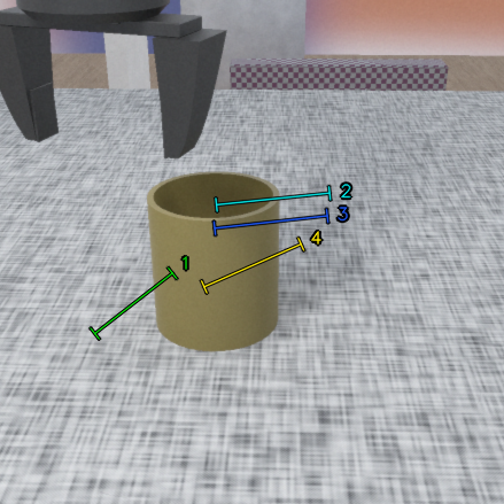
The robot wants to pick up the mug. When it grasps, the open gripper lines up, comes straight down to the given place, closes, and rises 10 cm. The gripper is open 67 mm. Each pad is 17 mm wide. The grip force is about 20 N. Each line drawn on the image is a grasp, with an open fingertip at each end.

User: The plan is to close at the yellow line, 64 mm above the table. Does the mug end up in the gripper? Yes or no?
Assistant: No
